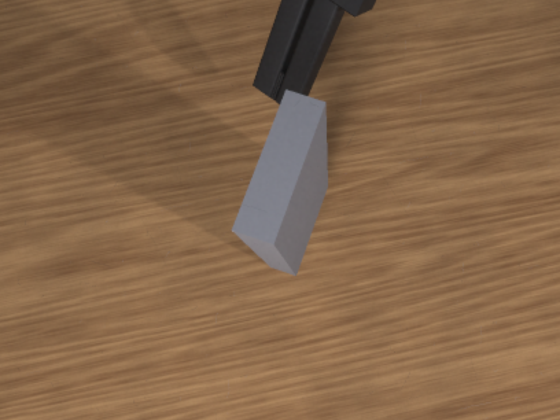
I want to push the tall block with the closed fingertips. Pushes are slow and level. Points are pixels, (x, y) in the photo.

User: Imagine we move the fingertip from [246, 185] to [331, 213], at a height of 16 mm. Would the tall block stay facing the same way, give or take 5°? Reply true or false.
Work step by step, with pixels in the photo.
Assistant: In the photo, it goes mostly right.
The center of mass is at [292, 202]. Projected to the push's height, it's at [298, 221].
The push's line passes above the center of mass.
Pushing right, above the center of mass, turns it clockwise.
Answer: false
